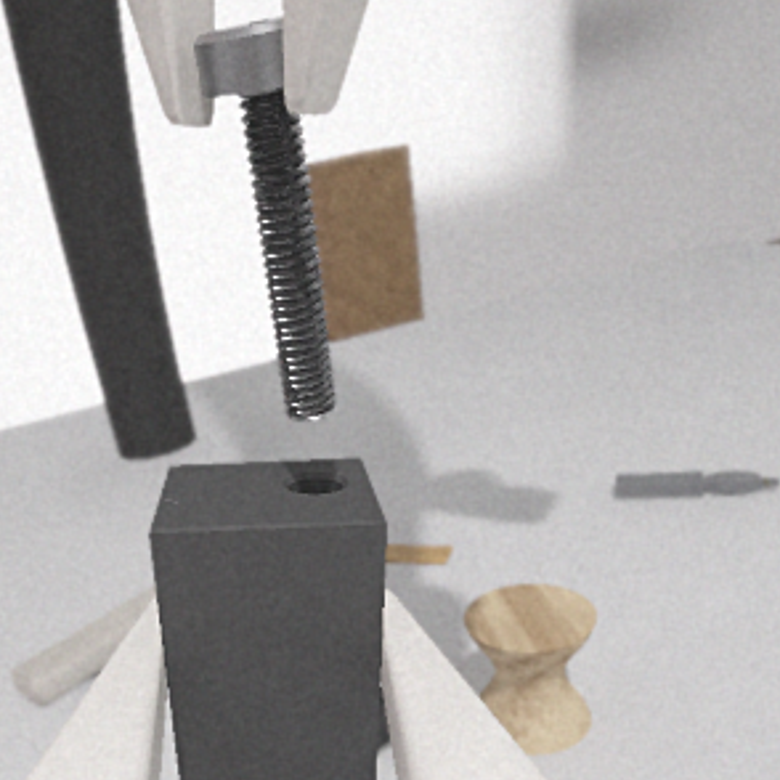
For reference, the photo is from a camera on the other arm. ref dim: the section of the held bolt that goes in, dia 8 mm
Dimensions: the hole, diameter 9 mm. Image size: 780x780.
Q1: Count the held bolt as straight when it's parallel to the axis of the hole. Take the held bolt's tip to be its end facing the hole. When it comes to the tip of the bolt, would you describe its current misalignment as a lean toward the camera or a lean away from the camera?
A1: Away

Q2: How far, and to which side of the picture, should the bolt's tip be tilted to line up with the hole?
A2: 7° to the left
